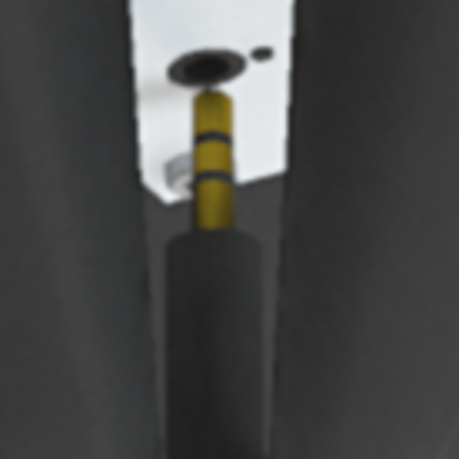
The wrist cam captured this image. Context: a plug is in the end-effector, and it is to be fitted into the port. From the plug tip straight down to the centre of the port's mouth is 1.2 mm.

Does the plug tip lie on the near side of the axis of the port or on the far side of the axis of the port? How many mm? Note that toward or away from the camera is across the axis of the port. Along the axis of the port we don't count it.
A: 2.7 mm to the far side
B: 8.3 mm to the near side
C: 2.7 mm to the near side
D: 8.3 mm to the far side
A
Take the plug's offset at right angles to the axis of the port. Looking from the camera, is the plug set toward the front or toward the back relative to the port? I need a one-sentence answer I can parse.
It is set toward the back.
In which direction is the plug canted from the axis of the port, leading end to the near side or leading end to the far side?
far side
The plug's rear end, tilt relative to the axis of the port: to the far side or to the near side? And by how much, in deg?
4° to the near side
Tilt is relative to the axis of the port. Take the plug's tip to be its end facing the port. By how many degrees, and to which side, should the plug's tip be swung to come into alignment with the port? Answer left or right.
6 degrees, left
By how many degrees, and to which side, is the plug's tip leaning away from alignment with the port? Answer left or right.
6 degrees, right
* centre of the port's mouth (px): [206, 68]
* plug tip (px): [212, 96]
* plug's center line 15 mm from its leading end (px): [213, 261]
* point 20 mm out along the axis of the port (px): [235, 298]
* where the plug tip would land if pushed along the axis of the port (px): [210, 83]
